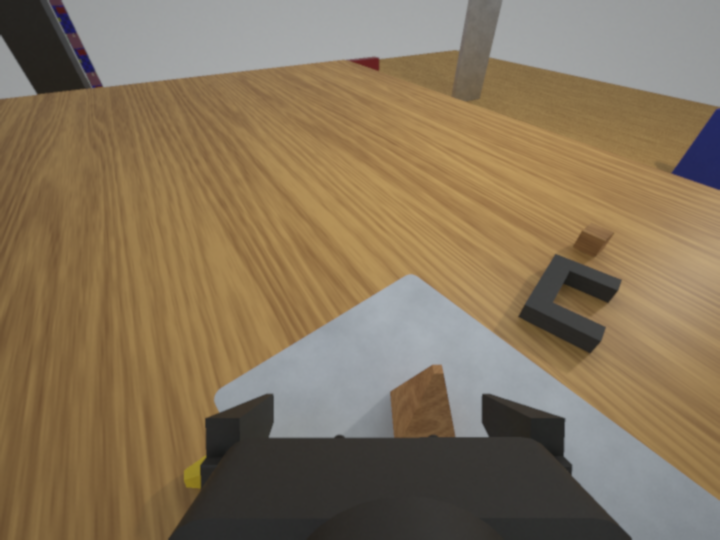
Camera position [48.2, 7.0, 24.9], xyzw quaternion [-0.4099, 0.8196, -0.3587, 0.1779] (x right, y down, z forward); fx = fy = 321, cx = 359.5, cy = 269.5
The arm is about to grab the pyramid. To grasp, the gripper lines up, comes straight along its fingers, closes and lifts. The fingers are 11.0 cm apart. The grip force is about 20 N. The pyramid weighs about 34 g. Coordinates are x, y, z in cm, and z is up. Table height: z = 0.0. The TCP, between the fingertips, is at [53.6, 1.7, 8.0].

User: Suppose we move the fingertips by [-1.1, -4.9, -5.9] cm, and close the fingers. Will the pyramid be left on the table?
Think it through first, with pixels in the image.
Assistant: Open fingertips: [359, 415] and [515, 415]
Their height above the table: 2.1 cm
Way in: clear.
The fingers overlap it by 1.5 cm from their tips.
Width at the pads: 3.6 cm
Once gripped, the pads press on it about 15° from head-on.
Weight: about 34 g
Center of mass: [425, 407]
The pads can hold that.
Answer: No

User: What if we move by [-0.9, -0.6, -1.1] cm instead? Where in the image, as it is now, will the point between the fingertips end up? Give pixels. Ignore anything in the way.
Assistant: [395, 422]

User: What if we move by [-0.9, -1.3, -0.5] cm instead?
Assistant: [406, 412]

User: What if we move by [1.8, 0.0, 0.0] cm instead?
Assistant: [357, 382]

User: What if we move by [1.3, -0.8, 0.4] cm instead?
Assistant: [374, 377]

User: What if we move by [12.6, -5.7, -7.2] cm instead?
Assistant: [338, 304]

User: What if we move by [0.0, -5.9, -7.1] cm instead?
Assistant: [434, 402]

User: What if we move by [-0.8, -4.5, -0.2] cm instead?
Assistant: [446, 373]

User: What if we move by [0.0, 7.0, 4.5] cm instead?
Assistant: [221, 473]
